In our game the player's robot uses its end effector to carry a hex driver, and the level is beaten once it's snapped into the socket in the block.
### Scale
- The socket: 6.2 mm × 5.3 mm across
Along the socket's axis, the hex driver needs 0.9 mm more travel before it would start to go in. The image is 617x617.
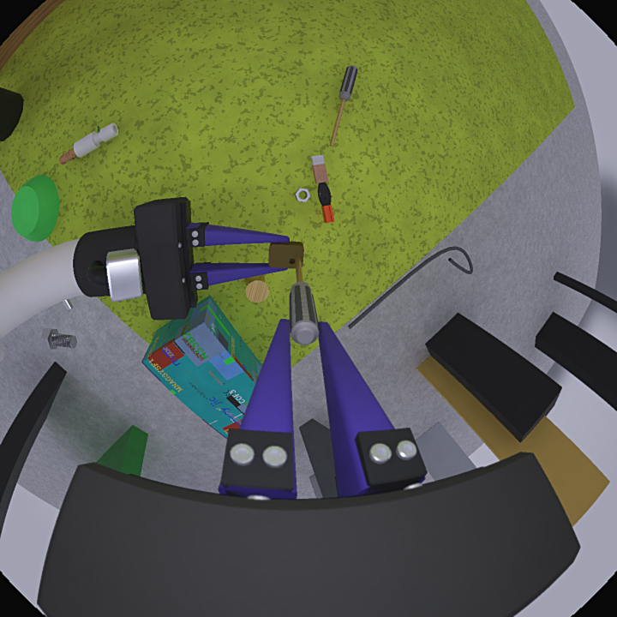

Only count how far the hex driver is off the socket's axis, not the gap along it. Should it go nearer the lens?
No

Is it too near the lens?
Yes

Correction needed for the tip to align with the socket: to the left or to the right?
Left

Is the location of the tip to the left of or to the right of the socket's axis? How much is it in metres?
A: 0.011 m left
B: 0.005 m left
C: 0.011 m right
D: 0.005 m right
D

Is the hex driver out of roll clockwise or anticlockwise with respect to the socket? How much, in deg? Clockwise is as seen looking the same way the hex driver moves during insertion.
Can't tell exactly from this view: probably between 19° clockwise and 26° anticlockwise. A closer look or another angle would help.

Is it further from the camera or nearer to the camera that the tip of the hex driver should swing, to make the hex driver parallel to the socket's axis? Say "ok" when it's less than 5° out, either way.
ok

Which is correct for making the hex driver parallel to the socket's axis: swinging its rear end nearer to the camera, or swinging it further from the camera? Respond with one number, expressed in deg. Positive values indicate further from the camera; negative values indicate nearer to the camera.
1

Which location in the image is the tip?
[297, 259]

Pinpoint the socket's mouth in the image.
[292, 261]

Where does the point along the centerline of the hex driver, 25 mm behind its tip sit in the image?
[298, 268]

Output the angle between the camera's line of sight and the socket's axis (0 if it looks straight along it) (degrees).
19

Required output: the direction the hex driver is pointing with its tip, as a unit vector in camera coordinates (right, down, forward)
[-0.07, -0.48, 0.87]

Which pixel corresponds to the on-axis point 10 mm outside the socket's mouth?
[292, 264]

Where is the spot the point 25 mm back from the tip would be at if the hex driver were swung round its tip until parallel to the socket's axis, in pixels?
[298, 268]

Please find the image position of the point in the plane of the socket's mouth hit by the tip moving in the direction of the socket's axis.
[297, 259]

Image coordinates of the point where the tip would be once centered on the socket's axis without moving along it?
[292, 261]
